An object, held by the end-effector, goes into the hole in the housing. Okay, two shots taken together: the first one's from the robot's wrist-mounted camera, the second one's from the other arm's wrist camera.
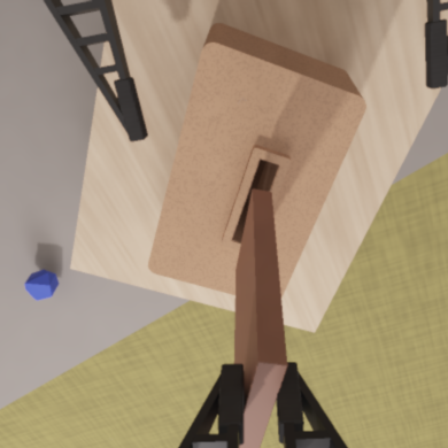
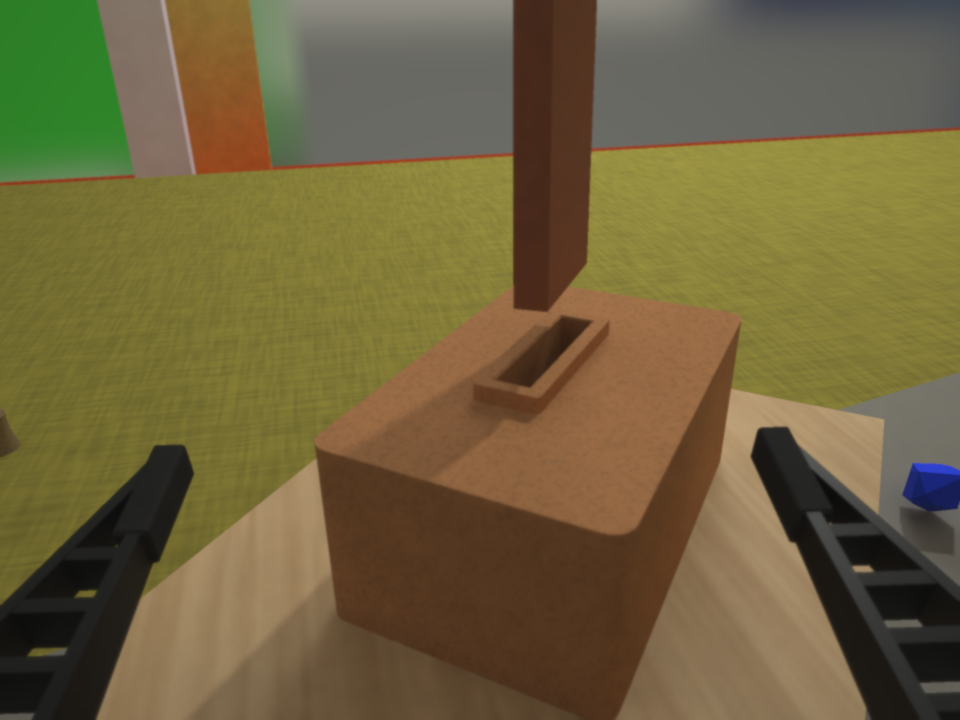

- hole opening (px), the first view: (254, 204)
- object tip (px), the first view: (252, 232)
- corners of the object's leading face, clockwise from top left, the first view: (252, 188), (271, 191), (253, 271), (235, 268)
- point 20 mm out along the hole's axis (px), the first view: (254, 230)
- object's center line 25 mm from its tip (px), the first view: (253, 273)
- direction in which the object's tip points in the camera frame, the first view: [-0.03, -0.64, 0.77]
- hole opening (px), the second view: (547, 347)
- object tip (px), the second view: (553, 284)
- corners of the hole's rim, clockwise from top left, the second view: (494, 378), (561, 315), (591, 321), (529, 386)
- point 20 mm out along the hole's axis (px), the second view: (549, 253)
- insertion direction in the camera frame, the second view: [0.02, 0.90, 0.44]
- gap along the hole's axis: 11.8 mm
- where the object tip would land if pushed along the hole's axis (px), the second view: (551, 337)
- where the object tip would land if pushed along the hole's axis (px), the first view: (252, 217)

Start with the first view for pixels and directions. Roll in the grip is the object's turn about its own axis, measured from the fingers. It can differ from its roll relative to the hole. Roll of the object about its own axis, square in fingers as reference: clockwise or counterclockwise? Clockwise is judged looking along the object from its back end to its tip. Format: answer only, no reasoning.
clockwise

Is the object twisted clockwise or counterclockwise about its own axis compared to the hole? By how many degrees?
7° counterclockwise

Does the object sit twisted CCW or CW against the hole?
It sits twisted 7° CCW.

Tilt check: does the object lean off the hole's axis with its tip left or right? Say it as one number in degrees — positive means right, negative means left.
-1

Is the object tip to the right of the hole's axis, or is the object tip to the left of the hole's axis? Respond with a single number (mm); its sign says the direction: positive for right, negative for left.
-0.7

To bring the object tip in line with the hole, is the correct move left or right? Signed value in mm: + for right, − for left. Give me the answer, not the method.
0.7

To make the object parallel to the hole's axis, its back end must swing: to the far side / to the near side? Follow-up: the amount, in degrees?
3° to the near side

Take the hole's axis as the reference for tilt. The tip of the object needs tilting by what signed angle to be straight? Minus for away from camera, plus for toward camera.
-3°

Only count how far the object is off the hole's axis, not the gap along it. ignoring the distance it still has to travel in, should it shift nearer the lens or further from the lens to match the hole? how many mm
nearer the lens, 5.0 mm

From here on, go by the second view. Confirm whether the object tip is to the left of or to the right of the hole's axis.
right
